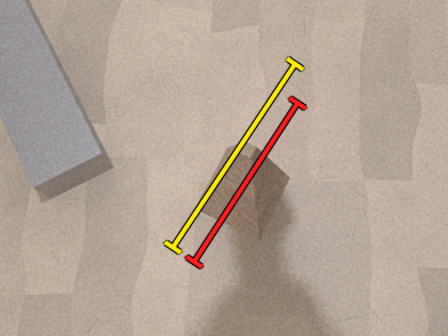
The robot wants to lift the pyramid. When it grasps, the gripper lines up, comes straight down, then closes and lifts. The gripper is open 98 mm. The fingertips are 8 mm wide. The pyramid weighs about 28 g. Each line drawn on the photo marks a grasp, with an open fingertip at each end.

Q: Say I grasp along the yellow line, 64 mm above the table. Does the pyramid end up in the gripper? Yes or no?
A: Yes
